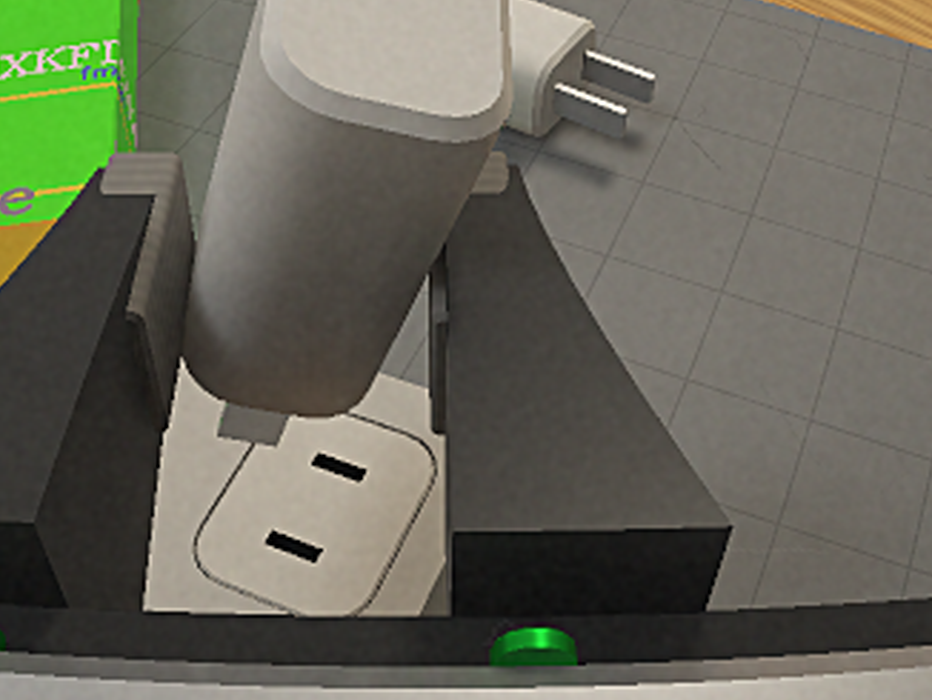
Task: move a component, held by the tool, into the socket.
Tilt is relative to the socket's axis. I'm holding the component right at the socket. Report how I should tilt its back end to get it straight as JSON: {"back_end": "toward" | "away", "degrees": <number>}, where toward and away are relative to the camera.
{"back_end": "away", "degrees": 10.0}
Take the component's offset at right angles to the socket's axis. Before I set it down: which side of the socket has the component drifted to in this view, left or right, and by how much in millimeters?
Left, 5.0 millimeters
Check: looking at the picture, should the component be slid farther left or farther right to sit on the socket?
Farther right
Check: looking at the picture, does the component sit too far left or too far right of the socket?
Too far left
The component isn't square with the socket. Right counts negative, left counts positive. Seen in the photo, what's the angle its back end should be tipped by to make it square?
15.7°
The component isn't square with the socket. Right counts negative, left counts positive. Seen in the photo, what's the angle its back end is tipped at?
-15.7°
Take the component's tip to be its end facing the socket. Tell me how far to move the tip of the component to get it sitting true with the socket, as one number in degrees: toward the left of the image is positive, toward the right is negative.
-15.7°
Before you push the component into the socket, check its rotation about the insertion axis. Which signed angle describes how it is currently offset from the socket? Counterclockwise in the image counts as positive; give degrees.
+23.1°
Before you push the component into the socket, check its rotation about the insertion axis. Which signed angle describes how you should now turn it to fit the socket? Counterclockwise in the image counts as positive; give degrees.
-23.1°
